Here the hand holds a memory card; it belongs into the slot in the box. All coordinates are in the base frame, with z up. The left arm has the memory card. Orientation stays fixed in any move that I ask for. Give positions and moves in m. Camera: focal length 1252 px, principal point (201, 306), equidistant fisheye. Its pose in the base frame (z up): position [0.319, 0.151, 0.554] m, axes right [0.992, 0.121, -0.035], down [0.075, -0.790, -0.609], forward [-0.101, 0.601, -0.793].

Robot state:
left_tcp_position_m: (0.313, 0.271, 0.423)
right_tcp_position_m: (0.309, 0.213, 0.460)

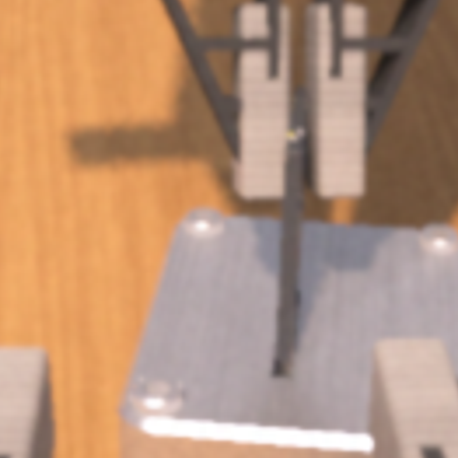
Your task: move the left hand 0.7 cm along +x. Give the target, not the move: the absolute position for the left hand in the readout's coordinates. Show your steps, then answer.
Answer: Now at (0.313, 0.271, 0.423)
Move by (0.007, 0.000, 0.000)
x: 0.313 + 0.007 = 0.320
y: 0.271 + 0.000 = 0.271
z: 0.423 + 0.000 = 0.423
So: (0.320, 0.271, 0.423)

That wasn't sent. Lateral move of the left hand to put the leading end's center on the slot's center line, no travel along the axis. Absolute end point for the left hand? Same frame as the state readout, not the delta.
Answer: (0.313, 0.271, 0.423)
